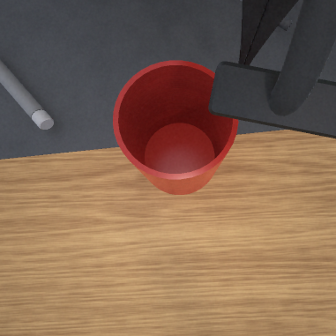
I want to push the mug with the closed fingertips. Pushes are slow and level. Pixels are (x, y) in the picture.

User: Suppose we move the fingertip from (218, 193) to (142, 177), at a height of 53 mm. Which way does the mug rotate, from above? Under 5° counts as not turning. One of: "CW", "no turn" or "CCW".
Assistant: CW
